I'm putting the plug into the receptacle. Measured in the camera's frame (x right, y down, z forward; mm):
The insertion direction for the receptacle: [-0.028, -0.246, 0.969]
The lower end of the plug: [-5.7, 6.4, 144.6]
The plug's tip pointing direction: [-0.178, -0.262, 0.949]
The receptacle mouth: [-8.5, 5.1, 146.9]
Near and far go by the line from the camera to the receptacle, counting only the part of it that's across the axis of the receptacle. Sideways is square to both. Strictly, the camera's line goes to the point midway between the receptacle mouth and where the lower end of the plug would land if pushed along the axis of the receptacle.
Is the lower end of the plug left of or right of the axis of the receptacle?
Right
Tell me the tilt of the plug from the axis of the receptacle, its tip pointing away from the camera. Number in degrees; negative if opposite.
-1
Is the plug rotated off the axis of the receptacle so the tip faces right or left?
Left
